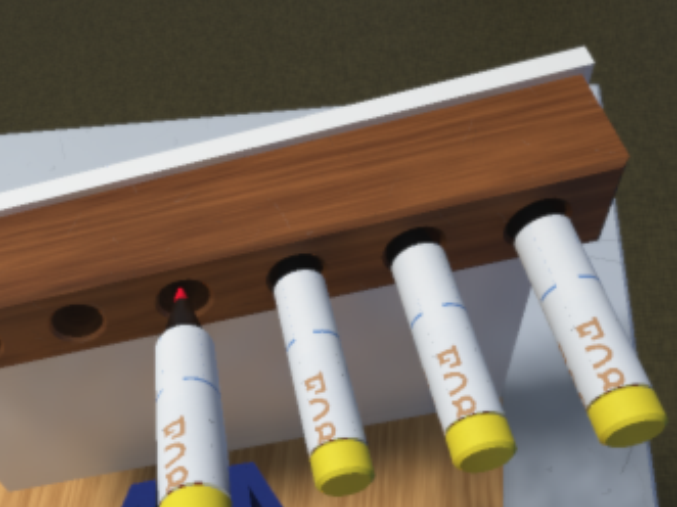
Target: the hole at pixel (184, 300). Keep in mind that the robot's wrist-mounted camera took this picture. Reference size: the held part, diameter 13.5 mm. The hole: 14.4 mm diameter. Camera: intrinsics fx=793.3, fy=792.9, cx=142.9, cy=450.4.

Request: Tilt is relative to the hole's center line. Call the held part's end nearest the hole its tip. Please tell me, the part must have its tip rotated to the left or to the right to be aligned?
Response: To the left.
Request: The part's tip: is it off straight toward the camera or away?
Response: Away, by 19°.
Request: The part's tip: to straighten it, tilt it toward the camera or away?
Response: Toward, by 19°.
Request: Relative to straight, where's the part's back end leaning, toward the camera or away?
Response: It's leaning toward the camera.
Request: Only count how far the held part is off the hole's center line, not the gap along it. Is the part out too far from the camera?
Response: No
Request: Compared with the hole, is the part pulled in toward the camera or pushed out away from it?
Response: Pulled in
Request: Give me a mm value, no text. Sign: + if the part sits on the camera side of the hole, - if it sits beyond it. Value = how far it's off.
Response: 15.3
